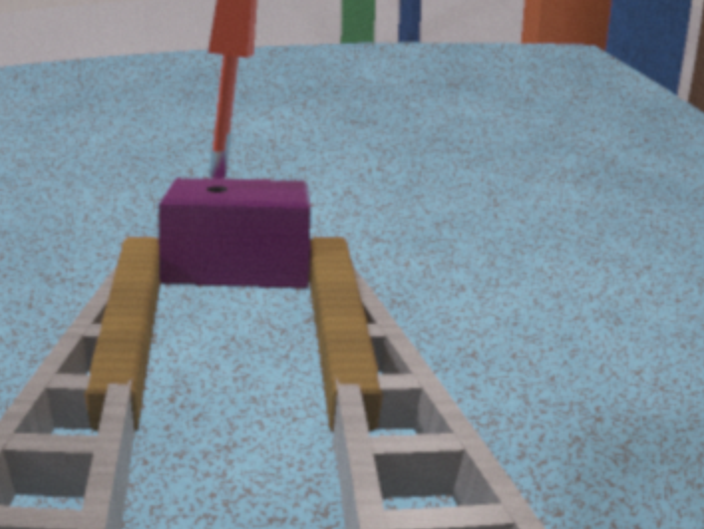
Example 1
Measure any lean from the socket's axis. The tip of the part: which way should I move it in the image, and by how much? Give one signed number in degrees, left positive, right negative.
-6°
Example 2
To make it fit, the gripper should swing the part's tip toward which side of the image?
Right
